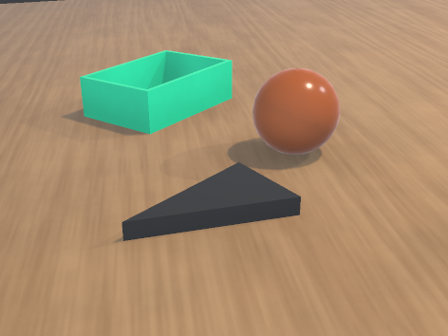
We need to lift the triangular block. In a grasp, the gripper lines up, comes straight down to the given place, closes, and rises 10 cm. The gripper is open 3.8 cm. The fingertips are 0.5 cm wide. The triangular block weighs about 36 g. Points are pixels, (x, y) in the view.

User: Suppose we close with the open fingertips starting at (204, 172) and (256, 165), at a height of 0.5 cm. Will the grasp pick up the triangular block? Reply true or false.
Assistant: false
